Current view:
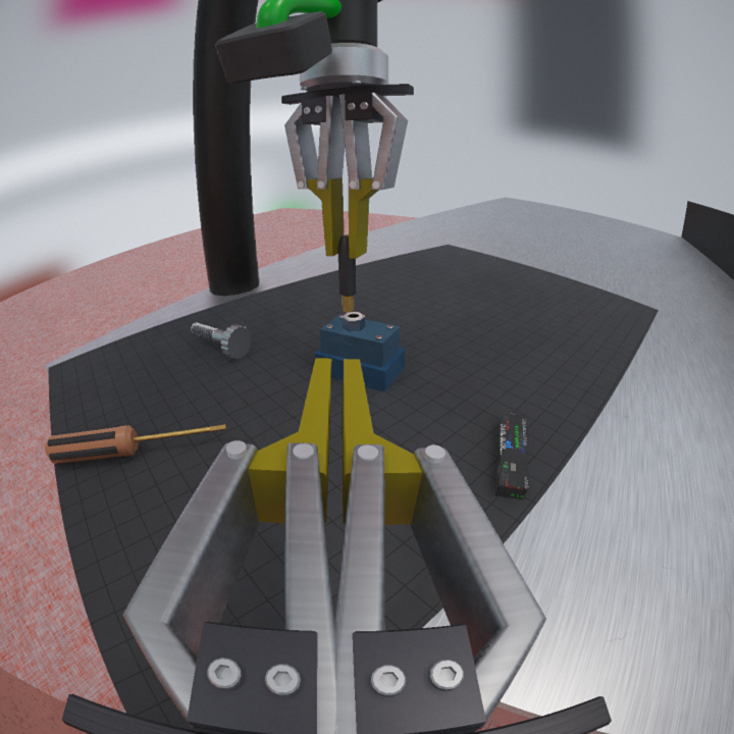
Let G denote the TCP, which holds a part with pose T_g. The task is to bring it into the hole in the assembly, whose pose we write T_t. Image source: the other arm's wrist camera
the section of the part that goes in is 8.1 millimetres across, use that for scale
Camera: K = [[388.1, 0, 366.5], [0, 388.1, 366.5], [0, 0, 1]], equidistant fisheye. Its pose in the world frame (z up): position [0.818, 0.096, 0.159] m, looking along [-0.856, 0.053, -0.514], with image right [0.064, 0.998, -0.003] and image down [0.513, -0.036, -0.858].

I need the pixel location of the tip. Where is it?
(348, 311)
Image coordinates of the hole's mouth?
(353, 315)
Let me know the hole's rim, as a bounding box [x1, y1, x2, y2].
[347, 313, 359, 318]
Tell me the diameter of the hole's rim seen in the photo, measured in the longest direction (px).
12 px
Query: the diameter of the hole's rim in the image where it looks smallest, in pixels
5 px
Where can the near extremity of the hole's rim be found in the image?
(353, 318)
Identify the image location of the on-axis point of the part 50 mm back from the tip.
(346, 243)
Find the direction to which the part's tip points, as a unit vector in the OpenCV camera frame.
[0.00, 0.86, 0.51]
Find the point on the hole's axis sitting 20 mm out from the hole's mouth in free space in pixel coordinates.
(353, 290)
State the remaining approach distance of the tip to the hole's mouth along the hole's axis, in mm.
4.3 mm
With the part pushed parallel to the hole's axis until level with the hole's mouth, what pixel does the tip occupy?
(348, 316)
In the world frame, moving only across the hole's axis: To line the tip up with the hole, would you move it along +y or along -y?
+y
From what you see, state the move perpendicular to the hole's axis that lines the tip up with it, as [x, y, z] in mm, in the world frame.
[-1.0, 4.0, 0.0]
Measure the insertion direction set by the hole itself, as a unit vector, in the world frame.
[0.00, 0.00, -1.00]
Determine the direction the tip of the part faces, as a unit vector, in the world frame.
[0.00, 0.00, -1.00]
